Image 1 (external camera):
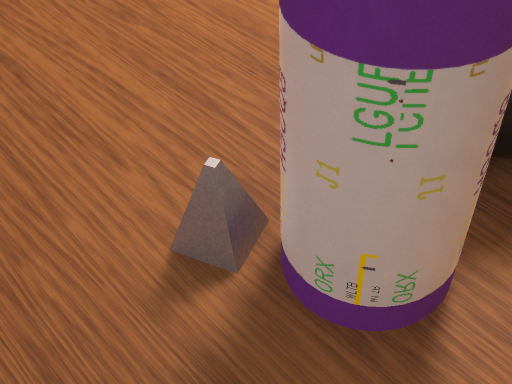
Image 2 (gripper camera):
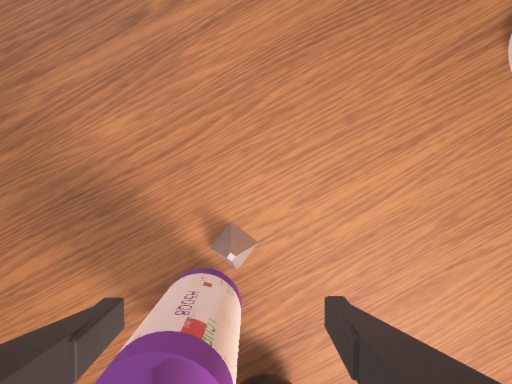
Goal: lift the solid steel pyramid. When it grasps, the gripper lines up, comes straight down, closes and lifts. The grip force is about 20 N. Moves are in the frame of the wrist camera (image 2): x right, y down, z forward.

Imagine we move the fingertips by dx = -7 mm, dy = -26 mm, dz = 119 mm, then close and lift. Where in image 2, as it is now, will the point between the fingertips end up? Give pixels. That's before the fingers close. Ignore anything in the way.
(231, 217)

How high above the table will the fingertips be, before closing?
23 mm

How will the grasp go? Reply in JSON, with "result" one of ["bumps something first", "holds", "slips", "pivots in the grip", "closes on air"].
{"result": "closes on air"}

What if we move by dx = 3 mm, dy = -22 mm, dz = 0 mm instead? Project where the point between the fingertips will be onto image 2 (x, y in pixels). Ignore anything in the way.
(232, 255)

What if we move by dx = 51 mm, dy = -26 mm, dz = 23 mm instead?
(342, 235)

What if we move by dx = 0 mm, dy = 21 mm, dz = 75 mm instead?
(237, 297)

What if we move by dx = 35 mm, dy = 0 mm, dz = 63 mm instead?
(295, 269)

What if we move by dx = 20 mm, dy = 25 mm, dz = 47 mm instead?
(270, 322)

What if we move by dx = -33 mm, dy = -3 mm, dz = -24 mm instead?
(106, 335)

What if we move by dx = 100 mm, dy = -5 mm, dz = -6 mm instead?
(500, 305)
